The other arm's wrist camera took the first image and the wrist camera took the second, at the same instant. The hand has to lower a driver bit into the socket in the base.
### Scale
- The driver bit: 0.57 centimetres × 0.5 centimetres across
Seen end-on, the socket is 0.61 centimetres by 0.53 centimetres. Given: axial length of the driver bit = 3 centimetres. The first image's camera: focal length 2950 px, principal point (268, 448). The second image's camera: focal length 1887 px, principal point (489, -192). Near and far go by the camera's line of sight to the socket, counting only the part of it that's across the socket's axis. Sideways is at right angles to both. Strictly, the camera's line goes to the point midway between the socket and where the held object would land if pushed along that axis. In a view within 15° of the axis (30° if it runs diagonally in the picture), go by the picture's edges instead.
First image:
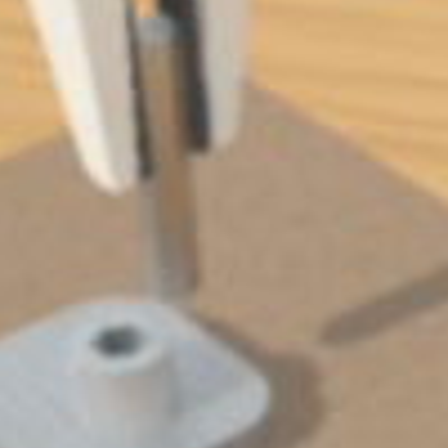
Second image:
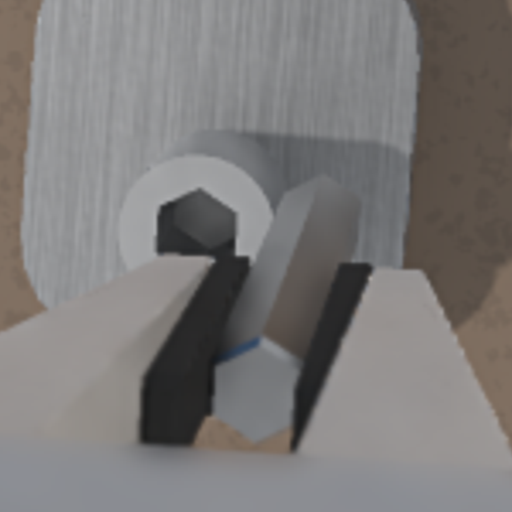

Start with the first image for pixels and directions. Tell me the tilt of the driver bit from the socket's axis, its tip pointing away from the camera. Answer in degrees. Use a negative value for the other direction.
1

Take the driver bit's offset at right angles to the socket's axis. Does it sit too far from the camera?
Yes.

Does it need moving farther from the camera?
No.

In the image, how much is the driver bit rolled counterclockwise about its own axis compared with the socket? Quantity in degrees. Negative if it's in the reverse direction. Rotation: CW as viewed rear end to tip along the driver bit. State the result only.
1

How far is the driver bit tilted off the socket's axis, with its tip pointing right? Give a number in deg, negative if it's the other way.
-1
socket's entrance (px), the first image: (119, 341)
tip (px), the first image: (173, 289)
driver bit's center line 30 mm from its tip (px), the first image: (150, 28)
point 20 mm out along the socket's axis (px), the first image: (98, 168)
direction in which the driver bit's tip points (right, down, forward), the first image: [0.05, 0.79, 0.61]
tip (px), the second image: (321, 215)
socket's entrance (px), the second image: (196, 233)
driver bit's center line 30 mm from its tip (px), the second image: (258, 391)
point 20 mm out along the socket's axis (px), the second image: (135, 331)
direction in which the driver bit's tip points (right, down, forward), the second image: [0.02, -0.08, 1.00]
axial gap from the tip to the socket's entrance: 1.4 mm
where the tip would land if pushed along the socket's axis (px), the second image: (323, 209)
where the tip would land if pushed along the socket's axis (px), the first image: (174, 300)
